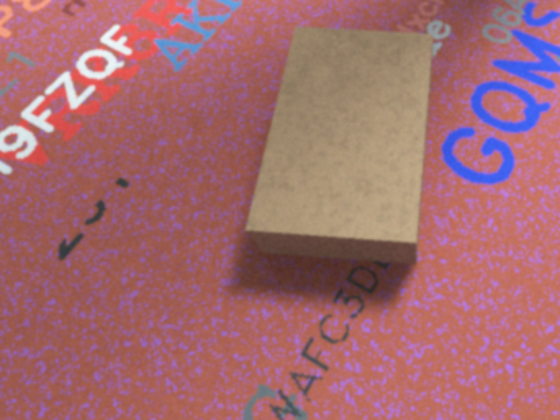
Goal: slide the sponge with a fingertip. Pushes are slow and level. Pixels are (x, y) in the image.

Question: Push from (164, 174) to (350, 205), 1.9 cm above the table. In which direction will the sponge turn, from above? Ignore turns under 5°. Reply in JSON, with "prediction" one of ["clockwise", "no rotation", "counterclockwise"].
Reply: {"prediction": "counterclockwise"}
